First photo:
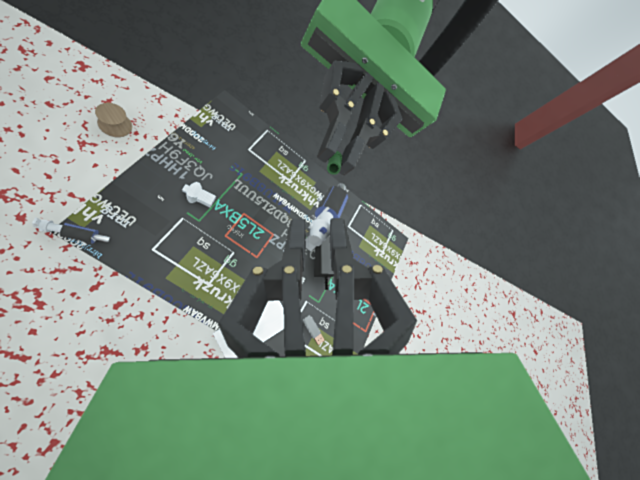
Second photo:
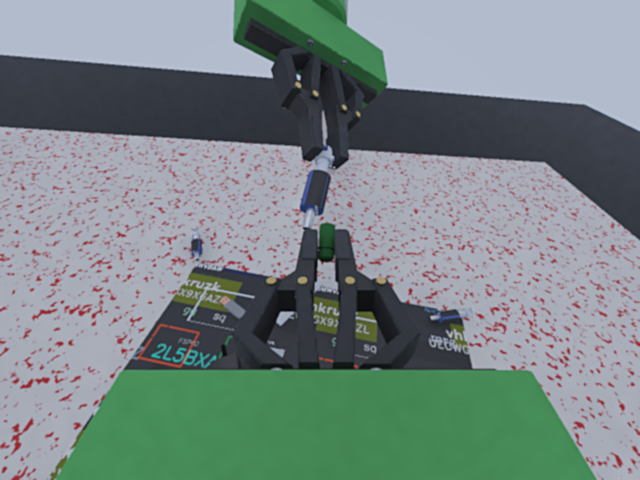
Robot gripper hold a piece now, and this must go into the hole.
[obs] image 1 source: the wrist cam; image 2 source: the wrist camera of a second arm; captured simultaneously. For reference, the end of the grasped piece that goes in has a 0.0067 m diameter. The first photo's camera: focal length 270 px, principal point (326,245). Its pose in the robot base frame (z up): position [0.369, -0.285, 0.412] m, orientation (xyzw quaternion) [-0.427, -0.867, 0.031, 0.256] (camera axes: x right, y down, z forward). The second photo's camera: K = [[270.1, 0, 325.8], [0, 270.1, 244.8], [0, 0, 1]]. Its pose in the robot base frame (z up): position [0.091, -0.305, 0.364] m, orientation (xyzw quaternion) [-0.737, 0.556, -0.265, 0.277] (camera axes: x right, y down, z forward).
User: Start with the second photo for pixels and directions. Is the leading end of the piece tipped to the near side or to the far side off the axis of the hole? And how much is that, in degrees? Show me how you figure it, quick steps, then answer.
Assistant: Leading end at (306,228)
50 mm back along its center line: (320,171)
If it were straight, that would be at (311,167)
The difference has a component of 3.1 px to the far side
At about 0.78 px/mm, that's 3.1 / 0.78 = 4.0 mm
Its back end leans asin(4.0 / 50) = 5° that way, so its leading end points to the near side
Answer: near side, 5 deg

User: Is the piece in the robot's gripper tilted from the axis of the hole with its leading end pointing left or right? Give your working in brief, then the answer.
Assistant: Leading end at (306,228)
50 mm back along its center line: (320,171)
If it were straight, that would be at (311,167)
The difference has a component of 9.6 px right
At about 1.33 px/mm, that's 9.6 / 1.33 = 7.2 mm
Its back end leans asin(7.2 / 50) = 8° that way, so its leading end points left
Answer: left

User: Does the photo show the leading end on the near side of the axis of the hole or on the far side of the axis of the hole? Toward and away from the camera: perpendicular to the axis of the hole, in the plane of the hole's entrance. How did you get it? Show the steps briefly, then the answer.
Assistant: The second photo: leading end at (306,228), hole at (327,225)
The first photo: leading end at (341,186), hole at (333,168)
Let g be the gap along the axis, d the offset away from the second photo's camera, and s the offset to the right in the second photo
s ≈ -13.8 mm
In the second photo it looks -2.8 mm out along the axis: 0.92 g - 0.39 d - 0.02 s = -2.8
In the first photo it looks 12.7 mm out along the axis: 0.42 g + 0.84 d - 0.35 s = 12.7
Solving: g = 0.5 mm, d = 9.1 mm
Answer: far side
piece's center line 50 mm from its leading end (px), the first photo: (325,220)
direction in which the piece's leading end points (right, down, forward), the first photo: [0.27, -0.62, 0.74]
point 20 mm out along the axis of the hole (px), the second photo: (328,198)
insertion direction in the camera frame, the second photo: [-0.05, 0.94, -0.33]
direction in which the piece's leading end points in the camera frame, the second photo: [-0.19, 0.90, -0.40]
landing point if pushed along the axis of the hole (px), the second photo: (306,229)
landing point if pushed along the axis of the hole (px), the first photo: (341,186)
